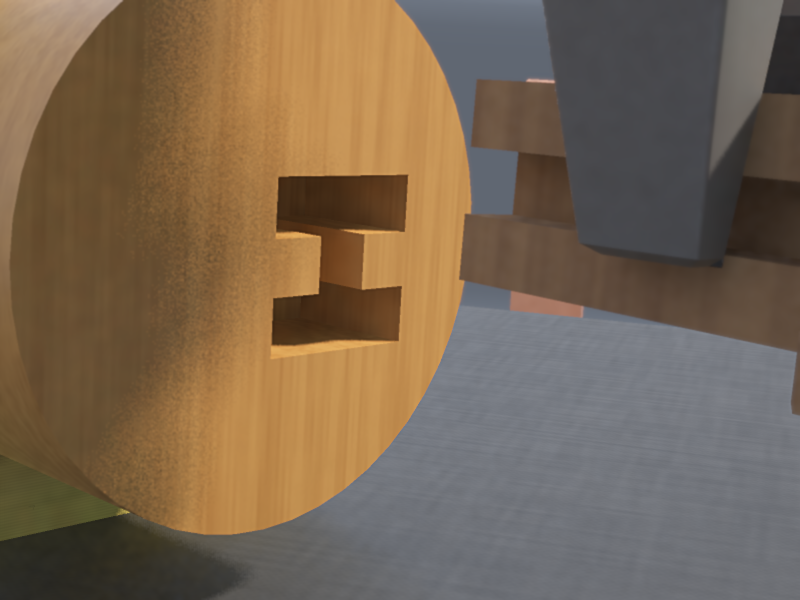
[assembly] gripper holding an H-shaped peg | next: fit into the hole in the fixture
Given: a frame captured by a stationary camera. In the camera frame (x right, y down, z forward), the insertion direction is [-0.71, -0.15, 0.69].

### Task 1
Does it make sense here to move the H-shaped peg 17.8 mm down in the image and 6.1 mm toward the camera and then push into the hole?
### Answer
No. Swing the H-shaped peg's rear end 6 deg away from the camera, pivoting on its tip. Then make that move, and slide it straight in.

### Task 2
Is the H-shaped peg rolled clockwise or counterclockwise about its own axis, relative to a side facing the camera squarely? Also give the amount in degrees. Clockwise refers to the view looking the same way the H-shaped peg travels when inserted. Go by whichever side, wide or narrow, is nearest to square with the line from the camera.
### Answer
3 deg counterclockwise
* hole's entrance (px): (341, 263)
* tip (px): (532, 182)
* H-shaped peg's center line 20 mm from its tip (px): (630, 195)
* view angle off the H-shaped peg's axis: 46 deg
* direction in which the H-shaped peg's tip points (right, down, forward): [-0.64, -0.16, 0.75]
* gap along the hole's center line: 33.2 mm
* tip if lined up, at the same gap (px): (489, 292)
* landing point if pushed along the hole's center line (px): (382, 164)
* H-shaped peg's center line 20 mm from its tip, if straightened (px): (639, 195)
